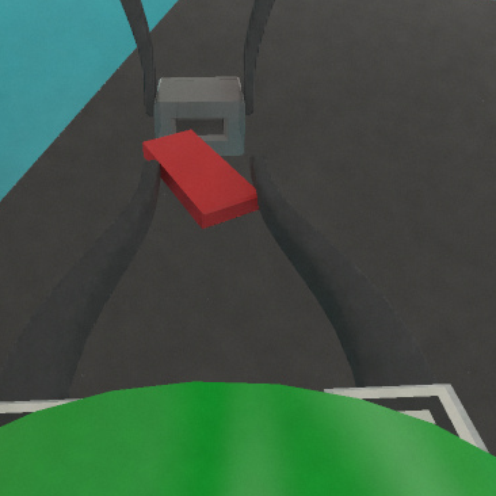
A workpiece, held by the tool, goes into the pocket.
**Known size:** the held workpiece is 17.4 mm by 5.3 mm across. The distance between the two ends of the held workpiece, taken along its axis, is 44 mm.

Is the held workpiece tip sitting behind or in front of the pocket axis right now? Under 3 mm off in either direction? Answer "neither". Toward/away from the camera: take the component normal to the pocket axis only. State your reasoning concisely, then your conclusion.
Leading end at (167, 142), pocket at (199, 129)
Gap along the axis ≈ 28.0 mm
Pushed straight in, it lands at (171, 110)
Its miss has a component of 16.9 px toward the viewer
Scale that way ≈ 2.4 px/mm
Offset = 16.9 / 2.4 = 7.0 mm
=> in front

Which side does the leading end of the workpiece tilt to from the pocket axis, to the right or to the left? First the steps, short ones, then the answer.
Leading end at (167, 142)
30 mm back along its center line: (207, 185)
If it were straight, that would be at (160, 187)
The difference has a component of 46.8 px to the right
At about 3.55 px/mm, that's 46.8 / 3.55 = 13.2 mm
Its rear end leans asin(13.2 / 30) = 26° that way, so its leading end points to the left
=> left

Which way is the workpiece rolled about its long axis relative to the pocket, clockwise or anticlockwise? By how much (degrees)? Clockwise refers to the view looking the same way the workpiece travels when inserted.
anticlockwise, 3 degrees
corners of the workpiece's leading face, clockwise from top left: (143, 142), (188, 130), (189, 141), (144, 153)
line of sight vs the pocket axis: 24 degrees
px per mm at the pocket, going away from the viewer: 2.4
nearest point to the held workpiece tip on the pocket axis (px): (199, 163)
